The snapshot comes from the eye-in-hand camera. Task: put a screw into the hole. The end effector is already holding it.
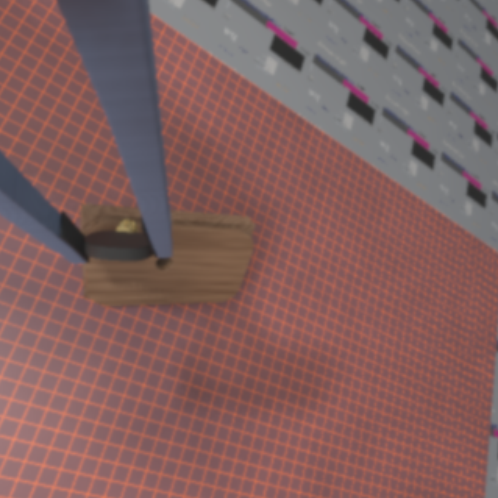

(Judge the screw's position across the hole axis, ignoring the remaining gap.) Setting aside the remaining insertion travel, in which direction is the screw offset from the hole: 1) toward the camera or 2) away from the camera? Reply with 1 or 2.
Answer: 1
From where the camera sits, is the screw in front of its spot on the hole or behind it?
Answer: in front
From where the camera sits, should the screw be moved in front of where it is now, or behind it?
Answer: behind
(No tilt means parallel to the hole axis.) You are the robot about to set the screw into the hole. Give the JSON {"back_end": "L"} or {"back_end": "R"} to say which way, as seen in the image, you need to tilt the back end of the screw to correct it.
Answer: {"back_end": "R"}
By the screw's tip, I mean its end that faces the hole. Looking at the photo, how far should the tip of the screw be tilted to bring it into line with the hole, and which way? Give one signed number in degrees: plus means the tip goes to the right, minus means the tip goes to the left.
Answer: -14°
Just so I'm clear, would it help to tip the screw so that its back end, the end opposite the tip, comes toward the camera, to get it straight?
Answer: No
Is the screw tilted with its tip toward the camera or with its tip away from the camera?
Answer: It's tilted 14° with its tip away from the camera.
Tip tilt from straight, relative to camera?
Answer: 14° away from the camera.
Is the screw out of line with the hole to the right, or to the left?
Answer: left
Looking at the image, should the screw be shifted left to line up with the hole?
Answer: No
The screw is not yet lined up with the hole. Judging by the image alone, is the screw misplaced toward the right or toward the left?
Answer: Toward the left
